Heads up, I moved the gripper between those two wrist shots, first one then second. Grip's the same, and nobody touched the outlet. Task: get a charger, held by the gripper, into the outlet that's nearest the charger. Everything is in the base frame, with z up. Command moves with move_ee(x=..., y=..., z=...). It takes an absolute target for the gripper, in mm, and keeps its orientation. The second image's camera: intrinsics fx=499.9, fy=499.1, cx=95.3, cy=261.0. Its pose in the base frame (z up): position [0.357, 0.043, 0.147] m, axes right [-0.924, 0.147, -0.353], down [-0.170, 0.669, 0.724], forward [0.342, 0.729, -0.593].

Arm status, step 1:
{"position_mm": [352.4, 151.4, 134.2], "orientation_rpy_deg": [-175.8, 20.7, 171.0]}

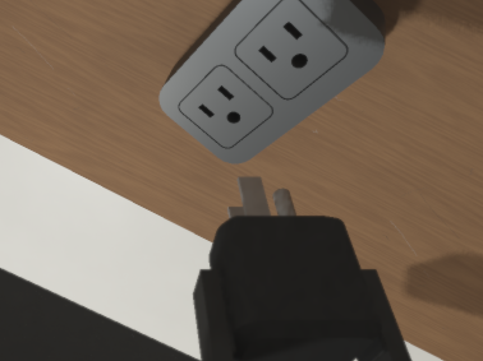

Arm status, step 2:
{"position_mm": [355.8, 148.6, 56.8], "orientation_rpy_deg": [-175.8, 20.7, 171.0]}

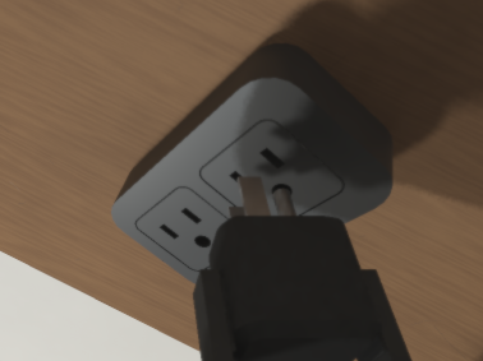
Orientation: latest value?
[-175.8, 20.7, 171.0]

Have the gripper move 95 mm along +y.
move_ee(x=355.8, y=243.6, z=56.8)

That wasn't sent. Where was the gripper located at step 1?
[352.4, 151.4, 134.2]

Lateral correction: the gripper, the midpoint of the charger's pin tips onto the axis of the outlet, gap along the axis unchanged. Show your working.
Now at [355.8, 148.6, 56.8]
Move by [-1.1, 2.3, 0.0]
x: 355.8 - 1.1 = 354.7
y: 148.6 + 2.3 = 150.9
z: 56.8 + 0.0 = 56.8
So: move_ee(x=354.7, y=150.9, z=56.8)
